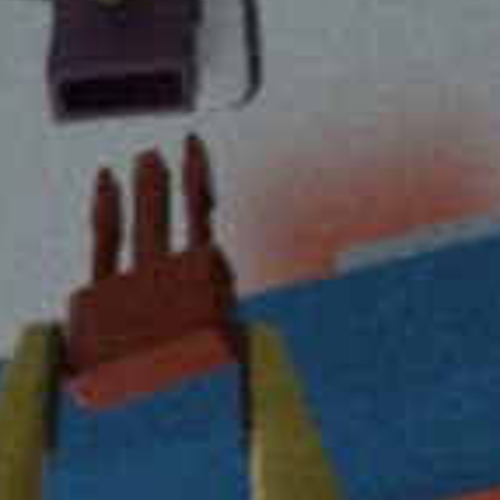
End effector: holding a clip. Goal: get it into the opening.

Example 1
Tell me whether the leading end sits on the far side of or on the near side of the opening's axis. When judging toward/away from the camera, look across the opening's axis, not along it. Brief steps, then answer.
Leading end at [153, 163], opening at [120, 92]
Gap along the axis ≈ 16.6 mm
Pushed straight in, it lands at [154, 102]
Its miss has a component of 9.6 px to the far side
Scale that way ≈ 5.59 px/mm
Offset = 9.6 / 5.59 = 1.7 mm
=> Far side
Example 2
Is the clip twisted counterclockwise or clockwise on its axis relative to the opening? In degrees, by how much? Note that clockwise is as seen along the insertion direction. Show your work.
Across its leading end, its midline runs from [104, 182] to [202, 143]
Matched to the opening, that would run from [99, 167] to [207, 158]
So it's rolled about 20° counterclockwise
=> 20 degrees counterclockwise
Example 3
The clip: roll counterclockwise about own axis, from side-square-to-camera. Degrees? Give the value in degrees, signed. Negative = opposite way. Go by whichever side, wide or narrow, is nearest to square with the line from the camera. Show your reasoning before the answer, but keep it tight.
Across its leading end, its midline runs from [104, 182] to [202, 143]
Square to the camera, that would run from [98, 162] to [207, 163]
So it's rolled about 27° counterclockwise
=> 27
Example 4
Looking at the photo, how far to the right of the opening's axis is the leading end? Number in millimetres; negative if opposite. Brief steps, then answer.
Leading end at [153, 163], opening at [120, 92]
Gap along the axis ≈ 16.6 mm
Pushed straight in, it lands at [154, 102]
Its miss has a component of 33.5 px right
Scale that way ≈ 6.59 px/mm
Offset = 33.5 / 6.59 = 5.1 mm
=> 5.1
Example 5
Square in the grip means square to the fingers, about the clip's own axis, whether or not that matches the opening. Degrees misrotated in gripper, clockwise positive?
-27°
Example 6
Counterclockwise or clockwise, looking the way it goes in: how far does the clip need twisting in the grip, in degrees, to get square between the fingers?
clockwise, 27 degrees
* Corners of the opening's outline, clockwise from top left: [56, 79], [180, 68], [184, 105], [63, 115]
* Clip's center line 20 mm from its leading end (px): [152, 247]
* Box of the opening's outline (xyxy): [56, 68, 184, 115]
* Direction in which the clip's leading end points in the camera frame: [-0.01, -0.70, 0.72]
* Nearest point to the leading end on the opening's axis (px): [117, 151]
